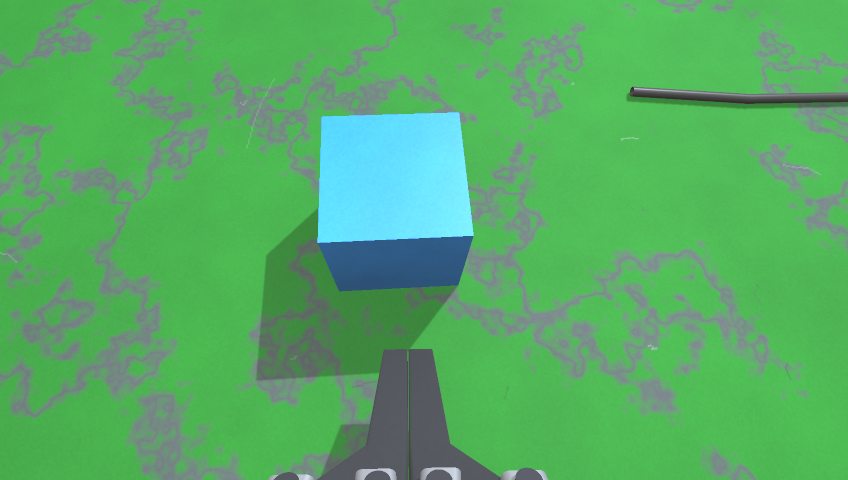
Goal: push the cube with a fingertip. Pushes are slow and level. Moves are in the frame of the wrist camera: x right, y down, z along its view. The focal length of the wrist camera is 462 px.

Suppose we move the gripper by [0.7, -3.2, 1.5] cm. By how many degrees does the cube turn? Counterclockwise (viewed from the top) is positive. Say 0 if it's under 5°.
12

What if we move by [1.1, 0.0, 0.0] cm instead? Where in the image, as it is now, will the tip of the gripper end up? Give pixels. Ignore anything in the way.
[450, 385]

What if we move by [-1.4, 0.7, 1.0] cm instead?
[357, 399]

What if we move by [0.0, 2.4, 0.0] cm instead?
[408, 477]
